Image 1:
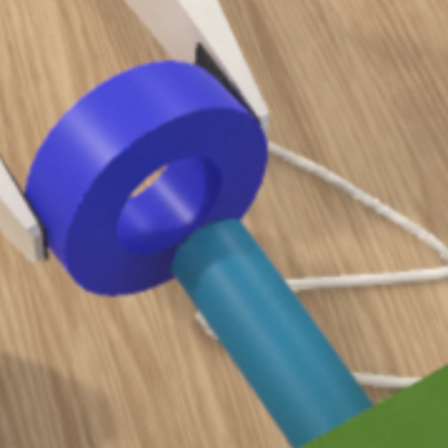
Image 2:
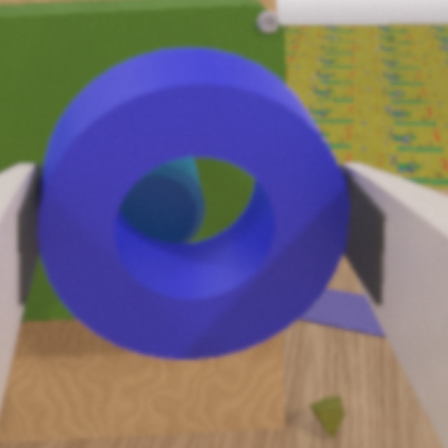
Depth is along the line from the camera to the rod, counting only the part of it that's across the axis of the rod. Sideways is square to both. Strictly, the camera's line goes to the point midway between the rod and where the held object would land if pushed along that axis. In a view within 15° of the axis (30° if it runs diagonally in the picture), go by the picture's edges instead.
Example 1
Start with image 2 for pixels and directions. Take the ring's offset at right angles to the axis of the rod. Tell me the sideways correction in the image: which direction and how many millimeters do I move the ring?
Left, 6.8 mm
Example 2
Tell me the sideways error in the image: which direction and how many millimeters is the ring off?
Right, 6.8 mm
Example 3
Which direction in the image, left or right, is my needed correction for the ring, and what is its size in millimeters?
Left, 6.8 mm
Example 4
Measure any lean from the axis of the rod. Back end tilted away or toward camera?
away
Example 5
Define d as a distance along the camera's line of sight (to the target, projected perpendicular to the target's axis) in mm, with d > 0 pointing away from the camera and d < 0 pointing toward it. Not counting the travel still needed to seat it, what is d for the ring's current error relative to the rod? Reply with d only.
-9.7
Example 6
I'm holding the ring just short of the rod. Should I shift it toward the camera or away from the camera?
I should shift it away from the camera.
